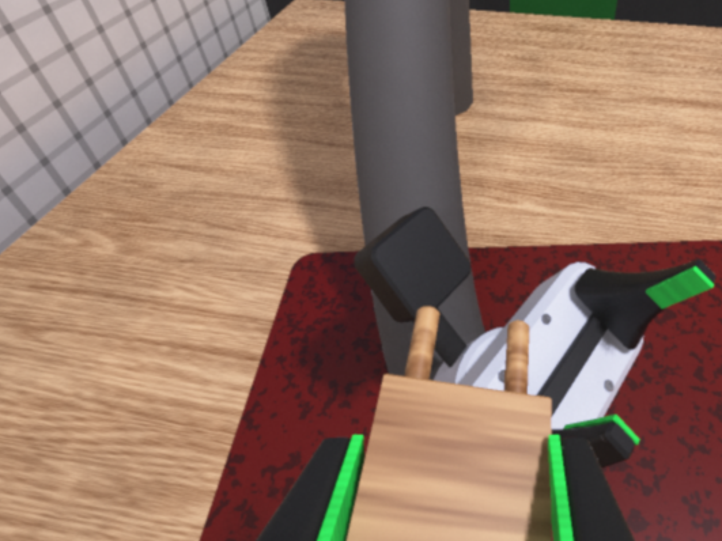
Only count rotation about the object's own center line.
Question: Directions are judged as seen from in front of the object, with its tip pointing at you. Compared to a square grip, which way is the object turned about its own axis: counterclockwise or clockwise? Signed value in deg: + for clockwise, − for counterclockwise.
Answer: -11
